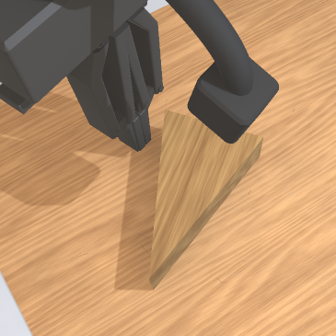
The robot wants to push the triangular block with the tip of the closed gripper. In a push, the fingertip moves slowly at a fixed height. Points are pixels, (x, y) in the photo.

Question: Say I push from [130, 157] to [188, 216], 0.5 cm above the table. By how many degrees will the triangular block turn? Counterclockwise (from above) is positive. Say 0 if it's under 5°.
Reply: 23
